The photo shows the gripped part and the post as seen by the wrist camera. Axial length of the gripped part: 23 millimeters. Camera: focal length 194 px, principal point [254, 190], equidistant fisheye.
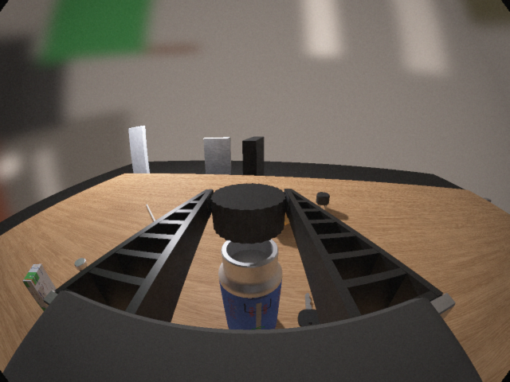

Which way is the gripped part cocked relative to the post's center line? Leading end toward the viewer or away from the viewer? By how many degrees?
0 deg

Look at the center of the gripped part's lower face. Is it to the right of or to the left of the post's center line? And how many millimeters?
0.3 mm left

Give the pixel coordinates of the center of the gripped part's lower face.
[248, 223]

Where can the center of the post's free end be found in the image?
[249, 247]

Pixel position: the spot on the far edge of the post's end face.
[249, 233]

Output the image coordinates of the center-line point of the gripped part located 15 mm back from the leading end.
[248, 205]

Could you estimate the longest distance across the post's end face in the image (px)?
55

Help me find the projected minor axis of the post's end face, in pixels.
32

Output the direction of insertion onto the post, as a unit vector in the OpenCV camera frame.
[0.01, 0.94, 0.33]

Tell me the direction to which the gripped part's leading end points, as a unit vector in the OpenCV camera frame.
[0.00, 0.94, 0.33]

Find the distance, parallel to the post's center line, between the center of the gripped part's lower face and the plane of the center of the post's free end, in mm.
22.1 mm

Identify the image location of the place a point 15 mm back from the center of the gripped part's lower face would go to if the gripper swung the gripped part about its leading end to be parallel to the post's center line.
[248, 205]

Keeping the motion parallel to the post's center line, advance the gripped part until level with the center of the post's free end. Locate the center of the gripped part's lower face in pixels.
[249, 248]
